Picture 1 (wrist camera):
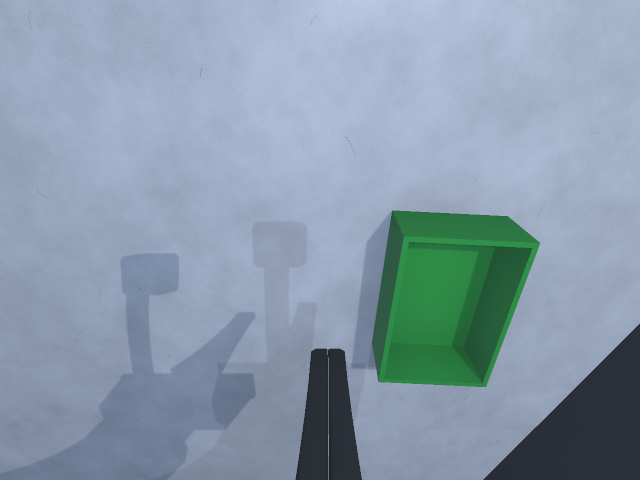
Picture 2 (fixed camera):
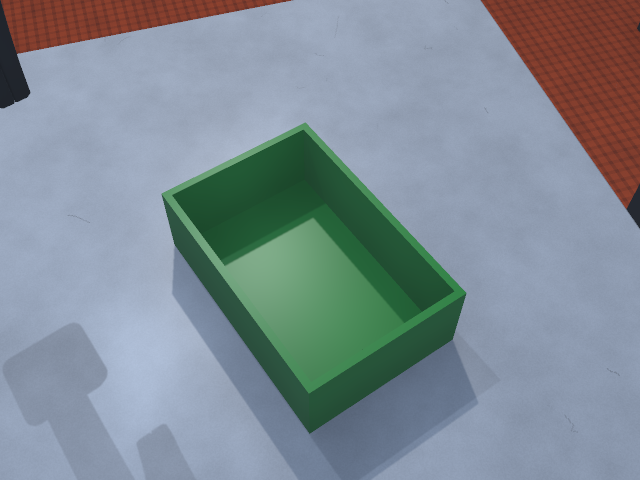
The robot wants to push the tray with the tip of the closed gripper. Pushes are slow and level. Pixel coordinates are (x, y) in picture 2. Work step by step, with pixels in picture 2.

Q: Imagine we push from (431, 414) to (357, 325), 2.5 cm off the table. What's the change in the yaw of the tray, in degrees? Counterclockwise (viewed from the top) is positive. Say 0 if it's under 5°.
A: Center of mass: (307, 273)
The line of the push goes through the center of mass.
That leaves almost no lever to turn it.
Answer: 0
